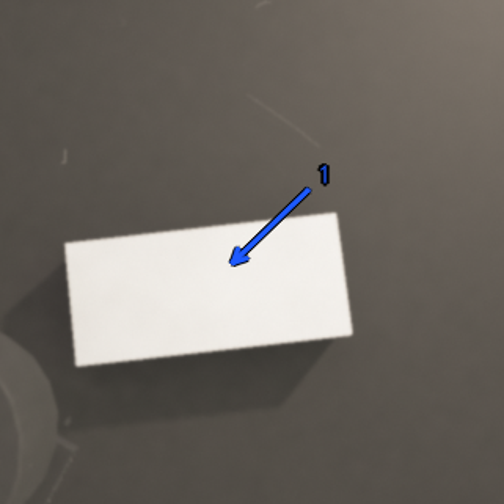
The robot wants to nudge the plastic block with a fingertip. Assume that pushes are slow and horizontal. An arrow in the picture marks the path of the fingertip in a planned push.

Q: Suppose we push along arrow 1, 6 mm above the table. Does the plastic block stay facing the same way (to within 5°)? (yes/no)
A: no
